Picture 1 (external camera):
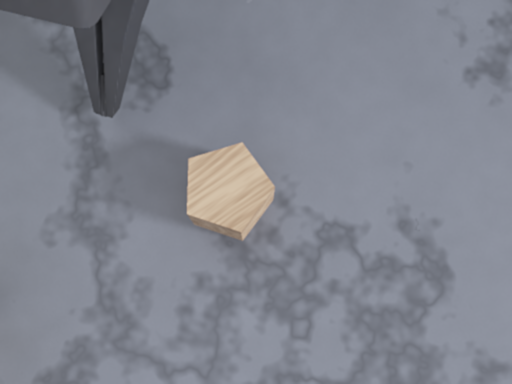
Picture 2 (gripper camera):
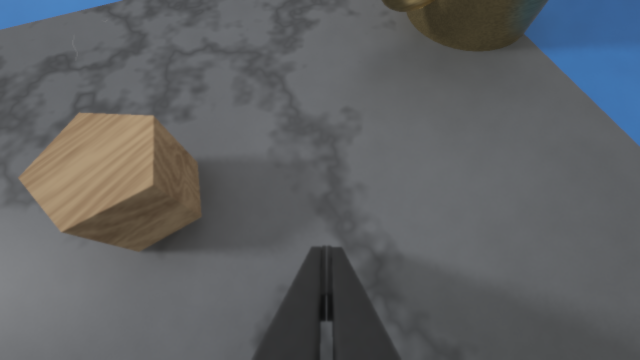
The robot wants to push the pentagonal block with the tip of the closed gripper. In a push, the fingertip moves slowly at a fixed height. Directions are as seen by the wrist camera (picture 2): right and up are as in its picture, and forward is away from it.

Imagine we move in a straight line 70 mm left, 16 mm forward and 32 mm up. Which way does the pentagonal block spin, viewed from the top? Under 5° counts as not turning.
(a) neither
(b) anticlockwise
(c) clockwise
b

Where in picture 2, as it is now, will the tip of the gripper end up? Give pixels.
(150, 164)

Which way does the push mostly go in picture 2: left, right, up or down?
left

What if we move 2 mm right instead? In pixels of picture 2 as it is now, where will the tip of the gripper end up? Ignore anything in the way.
(333, 257)
